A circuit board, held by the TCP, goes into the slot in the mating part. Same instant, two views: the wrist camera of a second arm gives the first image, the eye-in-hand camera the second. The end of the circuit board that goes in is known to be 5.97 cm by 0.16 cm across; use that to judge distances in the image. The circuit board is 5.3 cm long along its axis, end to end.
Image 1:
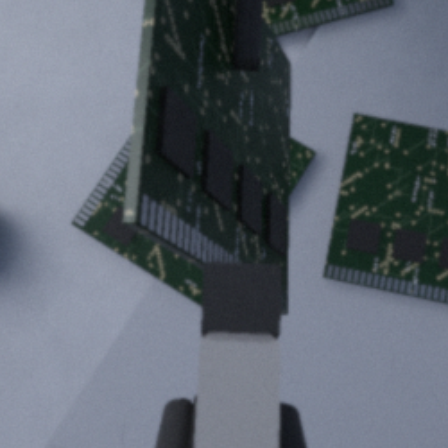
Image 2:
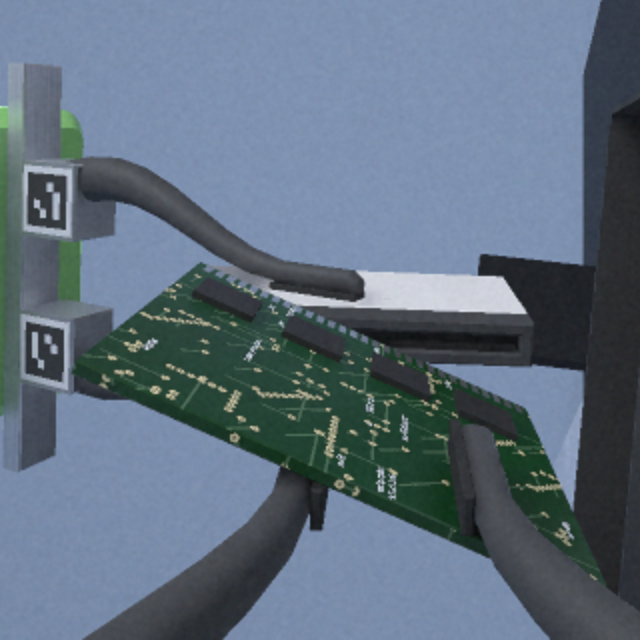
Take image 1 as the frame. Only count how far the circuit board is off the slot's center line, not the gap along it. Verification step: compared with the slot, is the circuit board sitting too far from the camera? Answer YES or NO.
YES
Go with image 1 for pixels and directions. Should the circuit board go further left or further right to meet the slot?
right
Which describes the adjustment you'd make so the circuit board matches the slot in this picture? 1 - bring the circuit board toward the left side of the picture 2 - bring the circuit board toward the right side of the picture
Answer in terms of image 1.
2
